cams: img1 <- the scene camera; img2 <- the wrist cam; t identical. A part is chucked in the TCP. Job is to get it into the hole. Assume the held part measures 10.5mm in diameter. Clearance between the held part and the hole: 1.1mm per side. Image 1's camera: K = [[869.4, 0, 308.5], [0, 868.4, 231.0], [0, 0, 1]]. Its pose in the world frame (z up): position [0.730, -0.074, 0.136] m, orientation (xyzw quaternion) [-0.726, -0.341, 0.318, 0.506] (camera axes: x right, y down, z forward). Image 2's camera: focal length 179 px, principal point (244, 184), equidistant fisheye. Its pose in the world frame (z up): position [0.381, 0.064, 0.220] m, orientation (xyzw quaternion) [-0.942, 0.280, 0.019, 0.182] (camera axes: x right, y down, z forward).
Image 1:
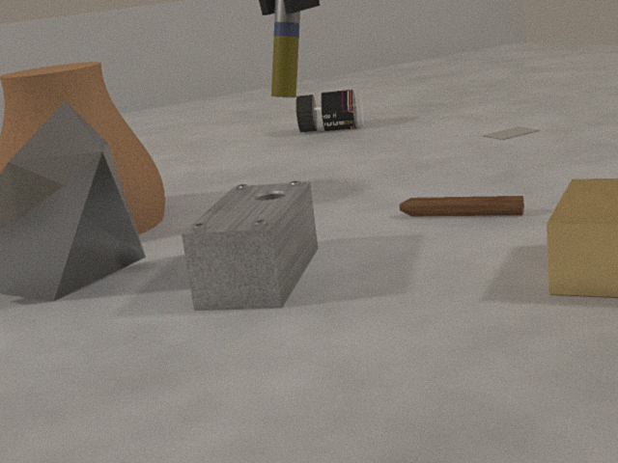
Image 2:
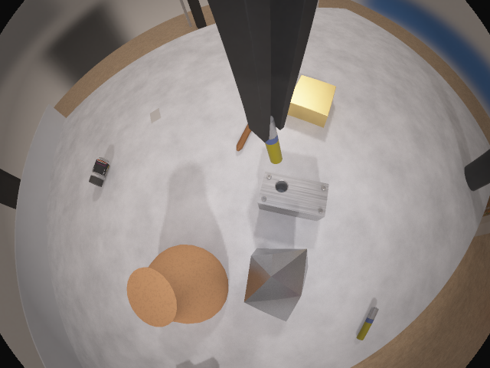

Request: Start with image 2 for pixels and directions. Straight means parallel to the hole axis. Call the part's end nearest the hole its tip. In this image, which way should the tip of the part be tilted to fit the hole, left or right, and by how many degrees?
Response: Left, 10 degrees
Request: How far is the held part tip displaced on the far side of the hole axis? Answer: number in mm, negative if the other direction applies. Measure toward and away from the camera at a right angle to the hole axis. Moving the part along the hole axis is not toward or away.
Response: +9
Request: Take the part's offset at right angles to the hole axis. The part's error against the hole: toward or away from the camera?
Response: Away
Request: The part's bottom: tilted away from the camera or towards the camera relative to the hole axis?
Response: Towards
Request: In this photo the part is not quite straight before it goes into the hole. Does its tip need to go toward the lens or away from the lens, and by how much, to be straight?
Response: Away from the lens, 9°
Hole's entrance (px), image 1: (270, 195)
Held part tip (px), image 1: (283, 97)
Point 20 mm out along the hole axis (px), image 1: (264, 149)
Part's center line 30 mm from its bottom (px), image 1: (287, 23)
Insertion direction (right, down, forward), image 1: [0.12, 0.95, 0.29]
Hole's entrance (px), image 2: (281, 186)
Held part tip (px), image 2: (276, 159)
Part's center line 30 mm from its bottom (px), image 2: (269, 134)
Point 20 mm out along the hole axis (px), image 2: (282, 179)
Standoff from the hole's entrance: 39 mm
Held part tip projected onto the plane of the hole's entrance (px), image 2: (275, 176)
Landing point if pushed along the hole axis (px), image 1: (295, 189)
